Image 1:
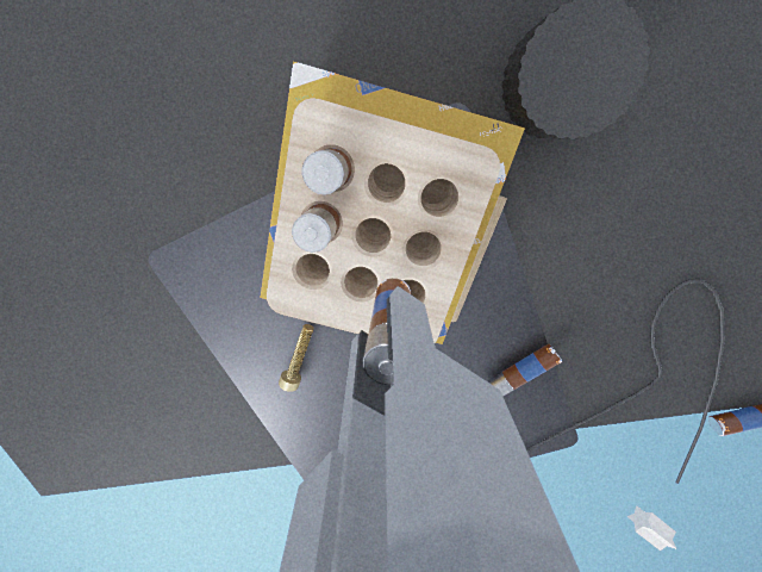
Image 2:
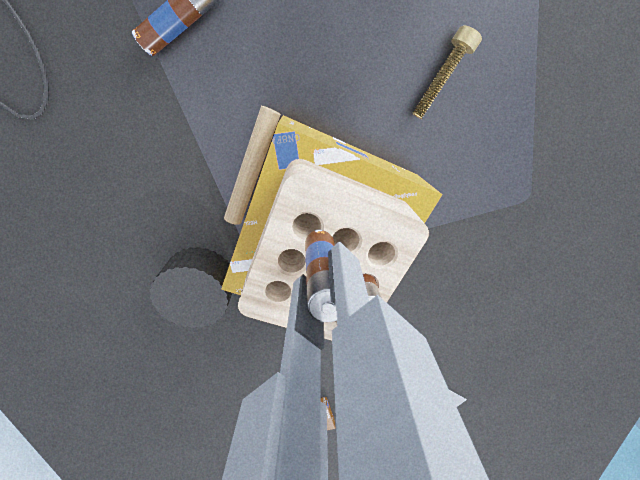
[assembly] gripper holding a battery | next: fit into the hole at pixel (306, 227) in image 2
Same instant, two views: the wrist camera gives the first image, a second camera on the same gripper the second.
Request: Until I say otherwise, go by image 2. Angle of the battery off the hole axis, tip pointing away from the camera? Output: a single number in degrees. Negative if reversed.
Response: 1
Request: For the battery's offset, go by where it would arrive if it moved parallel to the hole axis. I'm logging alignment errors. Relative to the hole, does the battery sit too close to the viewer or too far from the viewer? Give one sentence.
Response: It sits too far from the viewer.
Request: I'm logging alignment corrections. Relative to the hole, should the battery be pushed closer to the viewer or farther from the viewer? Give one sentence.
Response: It should be pushed closer to the viewer.
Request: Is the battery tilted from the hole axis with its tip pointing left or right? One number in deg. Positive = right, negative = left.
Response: -1
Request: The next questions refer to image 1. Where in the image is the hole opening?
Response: (408, 296)
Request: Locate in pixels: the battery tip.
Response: (393, 293)
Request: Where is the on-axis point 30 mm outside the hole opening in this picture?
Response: (410, 329)
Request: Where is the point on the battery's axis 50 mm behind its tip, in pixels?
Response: (387, 365)
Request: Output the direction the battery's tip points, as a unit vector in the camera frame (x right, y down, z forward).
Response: [0.07, -0.40, 0.91]
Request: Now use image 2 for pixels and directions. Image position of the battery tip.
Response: (319, 242)
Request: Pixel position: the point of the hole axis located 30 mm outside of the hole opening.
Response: (307, 257)
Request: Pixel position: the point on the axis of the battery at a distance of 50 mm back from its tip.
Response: (328, 306)
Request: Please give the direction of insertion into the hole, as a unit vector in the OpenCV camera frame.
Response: [-0.05, -0.45, 0.89]
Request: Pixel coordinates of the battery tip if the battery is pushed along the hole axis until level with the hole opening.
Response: (318, 236)
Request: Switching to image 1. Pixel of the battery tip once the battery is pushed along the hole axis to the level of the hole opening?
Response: (393, 287)
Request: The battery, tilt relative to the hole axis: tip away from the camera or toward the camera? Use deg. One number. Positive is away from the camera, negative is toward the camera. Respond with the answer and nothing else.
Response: -1
